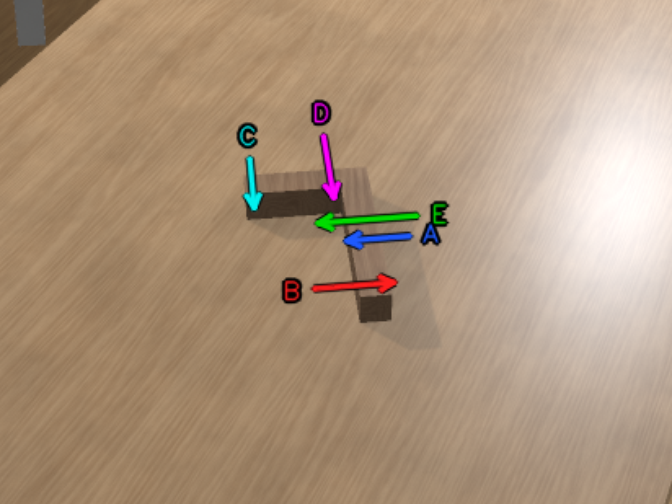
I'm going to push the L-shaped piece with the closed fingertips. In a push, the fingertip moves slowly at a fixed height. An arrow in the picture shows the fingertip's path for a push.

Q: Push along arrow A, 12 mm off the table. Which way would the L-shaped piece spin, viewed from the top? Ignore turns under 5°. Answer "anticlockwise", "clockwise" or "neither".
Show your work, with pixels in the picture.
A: The push goes from [409, 236] to [346, 240].
In the picture, it goes mostly left.
The center of mass is at [338, 224].
The push's line passes below the center of mass.
Pushing left, below the center of mass, turns it clockwise.
Answer: clockwise
